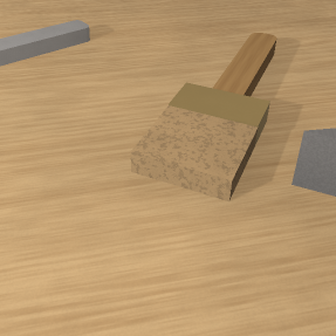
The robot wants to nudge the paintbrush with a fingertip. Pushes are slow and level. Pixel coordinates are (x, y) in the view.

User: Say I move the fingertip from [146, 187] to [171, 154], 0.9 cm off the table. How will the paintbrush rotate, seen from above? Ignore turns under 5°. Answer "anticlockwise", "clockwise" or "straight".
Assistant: straight
